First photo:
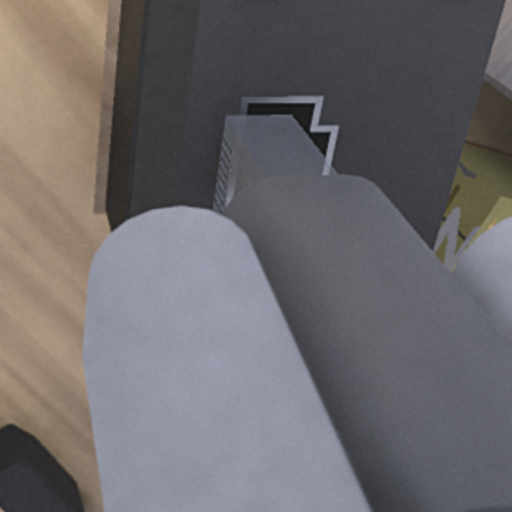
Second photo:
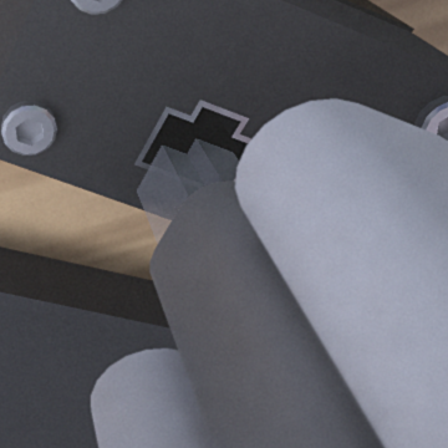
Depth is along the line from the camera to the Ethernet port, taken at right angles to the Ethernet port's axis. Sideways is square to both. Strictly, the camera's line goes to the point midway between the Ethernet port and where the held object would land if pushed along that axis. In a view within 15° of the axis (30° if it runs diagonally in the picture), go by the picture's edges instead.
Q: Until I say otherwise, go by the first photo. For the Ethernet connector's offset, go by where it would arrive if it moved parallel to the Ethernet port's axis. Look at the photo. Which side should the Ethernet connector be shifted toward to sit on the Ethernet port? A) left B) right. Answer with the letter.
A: B
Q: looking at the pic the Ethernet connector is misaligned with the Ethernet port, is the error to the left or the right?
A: to the left
